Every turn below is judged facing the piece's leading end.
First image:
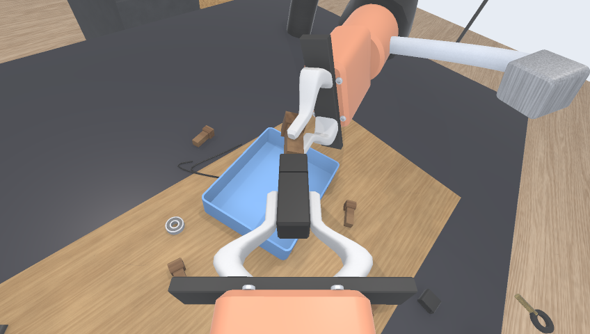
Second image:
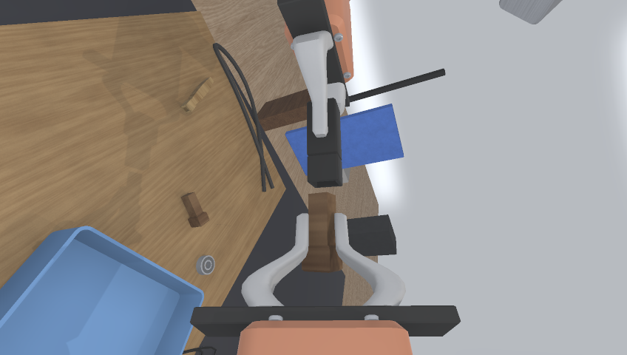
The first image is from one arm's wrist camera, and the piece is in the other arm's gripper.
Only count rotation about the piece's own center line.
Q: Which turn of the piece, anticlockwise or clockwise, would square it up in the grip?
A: anticlockwise

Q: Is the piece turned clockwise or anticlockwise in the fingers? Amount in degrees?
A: clockwise, 27 degrees
